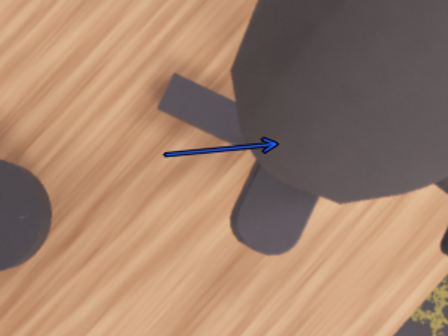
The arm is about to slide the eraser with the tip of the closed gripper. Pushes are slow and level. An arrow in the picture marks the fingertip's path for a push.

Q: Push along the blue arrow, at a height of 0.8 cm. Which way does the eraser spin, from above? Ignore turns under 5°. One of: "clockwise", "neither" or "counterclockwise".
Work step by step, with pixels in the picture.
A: The push goes from [165, 154] to [275, 144].
In the picture, it goes mostly right.
The center of mass is at [209, 112].
The push's line passes below the center of mass.
Pushing right, below the center of mass, turns it counterclockwise.
Answer: counterclockwise
